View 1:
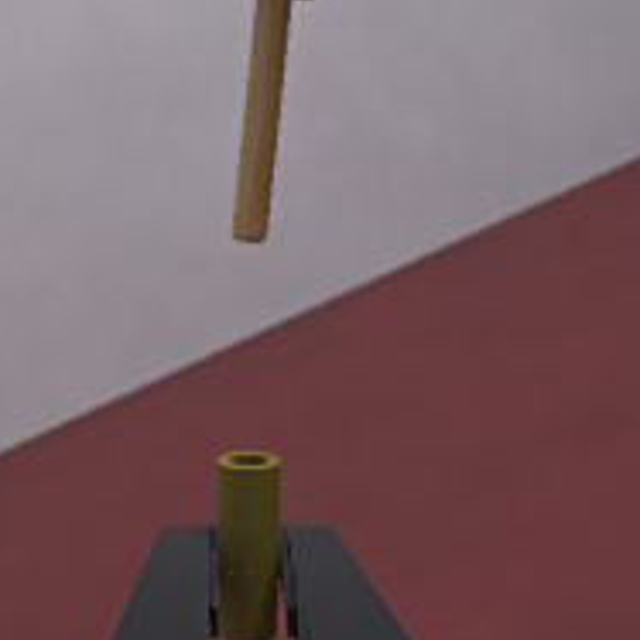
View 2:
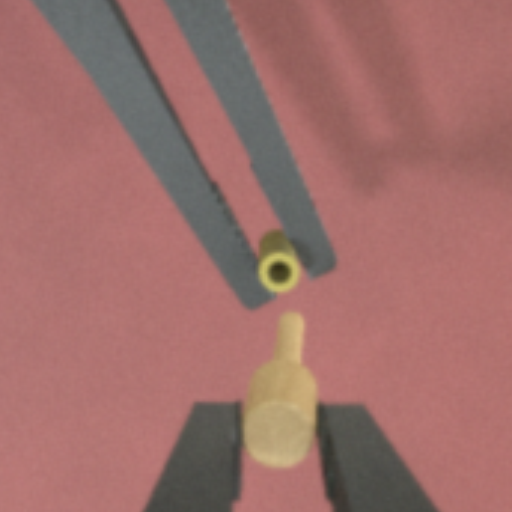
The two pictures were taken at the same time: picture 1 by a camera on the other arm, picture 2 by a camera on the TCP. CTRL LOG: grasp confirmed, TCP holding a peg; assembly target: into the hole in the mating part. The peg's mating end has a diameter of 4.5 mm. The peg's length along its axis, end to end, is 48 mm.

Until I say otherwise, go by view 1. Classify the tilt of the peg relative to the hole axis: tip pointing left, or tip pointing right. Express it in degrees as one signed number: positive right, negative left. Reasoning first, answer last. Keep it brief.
Tip at (248,241)
20 mm back along its center line: (265,82)
If it were straight, that would be at (249,81)
The difference has a component of 16.2 px right
At about 8.1 px/mm, that's 16.2 / 8.1 = 2.0 mm
Its tail end leans asin(2.0 / 20) = 6° that way, so its tip points left
=> -6
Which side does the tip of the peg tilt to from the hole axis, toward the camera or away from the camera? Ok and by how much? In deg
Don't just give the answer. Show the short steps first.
If it were straight, the peg would be seen about 83° from end-on
It's seen about 84° from end-on
Its tail end leans 84 - 83 = 1° away from the camera, so its tip points toward the camera
=> 1 degree toward
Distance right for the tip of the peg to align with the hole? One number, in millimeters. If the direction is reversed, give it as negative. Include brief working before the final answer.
Tip at (248,241), hole at (248,460)
Gap along the axis ≈ 27.6 mm
Pushed straight in, it lands at (247,453)
Its miss has a component of 1.9 px left
Scale that way ≈ 7.79 px/mm
Offset = 1.9 / 7.79 = 0.2 mm
=> 0.2
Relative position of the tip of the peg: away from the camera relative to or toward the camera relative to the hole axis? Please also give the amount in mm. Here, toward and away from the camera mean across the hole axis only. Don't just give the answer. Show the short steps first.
View 1: tip at (248,241), hole at (248,460)
View 2: tip at (291,322), hole at (279,272)
Let g be the gap along the axis, d the offset away from view 1's camera, and s the offset to the right in view 1
s ≈ -0.2 mm
In view 1 it looks 27.3 mm out along the axis: 0.96 g + 0.28 d = 27.3
In view 2 it looks 9.2 mm out along the axis: 0.24 g + 0.91 d + 0.32 s = 9.2
Solving: g = 27.6 mm, d = 2.9 mm
=> 2.9 mm away
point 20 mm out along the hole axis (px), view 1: (250,305)
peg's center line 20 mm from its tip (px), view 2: (286,363)
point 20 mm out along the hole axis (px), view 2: (282,298)
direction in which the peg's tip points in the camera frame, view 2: [0.04, -0.33, 0.94]
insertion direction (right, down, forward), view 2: [-0.04, -0.27, 0.96]
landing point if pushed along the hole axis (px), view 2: (286,284)
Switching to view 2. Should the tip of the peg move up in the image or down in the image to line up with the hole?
up
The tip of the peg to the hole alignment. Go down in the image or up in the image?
up
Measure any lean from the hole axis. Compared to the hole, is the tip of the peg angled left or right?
Right.
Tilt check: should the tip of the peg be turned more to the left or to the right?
left
